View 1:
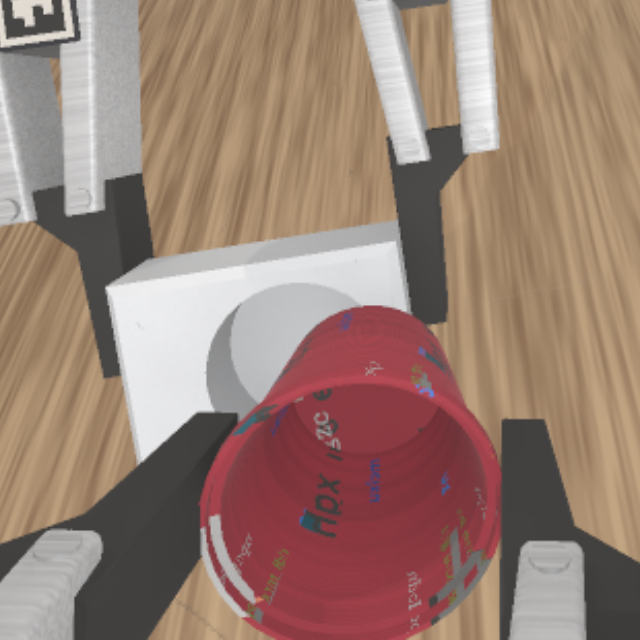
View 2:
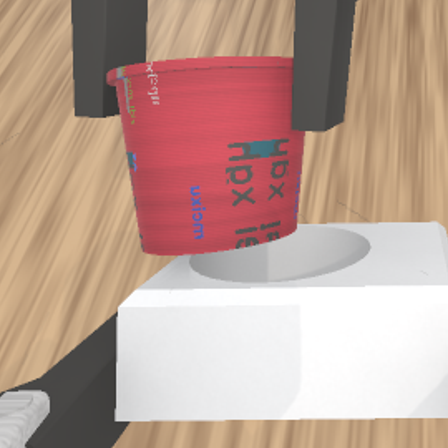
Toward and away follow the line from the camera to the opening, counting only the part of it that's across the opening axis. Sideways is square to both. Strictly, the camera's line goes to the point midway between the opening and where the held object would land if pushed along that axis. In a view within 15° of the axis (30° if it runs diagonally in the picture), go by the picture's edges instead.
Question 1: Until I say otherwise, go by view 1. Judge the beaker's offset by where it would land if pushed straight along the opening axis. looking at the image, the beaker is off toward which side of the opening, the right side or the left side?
the right side
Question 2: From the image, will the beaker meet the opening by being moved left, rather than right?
Yes
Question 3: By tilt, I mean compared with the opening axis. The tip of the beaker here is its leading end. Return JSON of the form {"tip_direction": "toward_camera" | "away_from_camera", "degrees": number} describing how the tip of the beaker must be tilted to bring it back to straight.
{"tip_direction": "away_from_camera", "degrees": 3}
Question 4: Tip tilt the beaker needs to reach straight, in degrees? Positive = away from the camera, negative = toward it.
+3°
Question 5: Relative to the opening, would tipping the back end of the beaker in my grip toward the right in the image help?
No
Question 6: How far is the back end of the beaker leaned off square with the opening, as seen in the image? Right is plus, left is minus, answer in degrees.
6°
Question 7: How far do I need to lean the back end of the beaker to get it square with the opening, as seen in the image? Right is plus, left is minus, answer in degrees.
-6°
